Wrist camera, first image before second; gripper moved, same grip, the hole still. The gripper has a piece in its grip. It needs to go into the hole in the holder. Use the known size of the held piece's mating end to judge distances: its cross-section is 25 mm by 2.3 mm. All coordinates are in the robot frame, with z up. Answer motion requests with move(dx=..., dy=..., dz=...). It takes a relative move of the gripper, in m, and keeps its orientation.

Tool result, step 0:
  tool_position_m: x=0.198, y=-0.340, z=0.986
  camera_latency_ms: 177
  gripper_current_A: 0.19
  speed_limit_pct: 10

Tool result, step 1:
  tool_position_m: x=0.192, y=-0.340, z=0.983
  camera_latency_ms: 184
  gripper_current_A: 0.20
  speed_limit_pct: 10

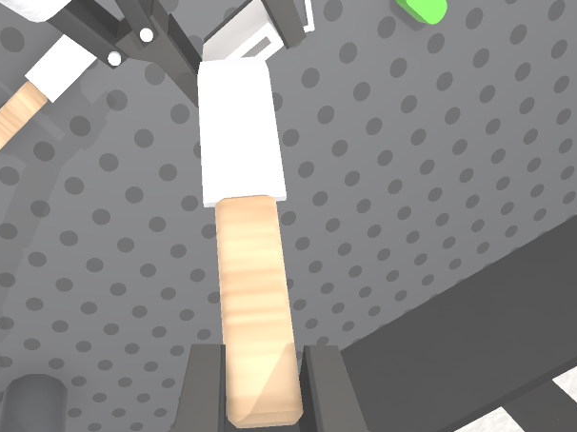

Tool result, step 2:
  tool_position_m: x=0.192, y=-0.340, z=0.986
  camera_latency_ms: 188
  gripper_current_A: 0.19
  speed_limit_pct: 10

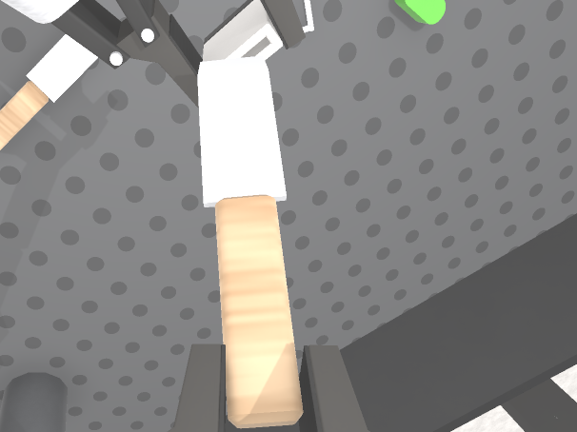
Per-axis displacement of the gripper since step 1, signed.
x=0.000, y=0.000, z=0.003
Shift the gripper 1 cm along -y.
move(dx=0.000, dy=-0.010, dz=0.000)
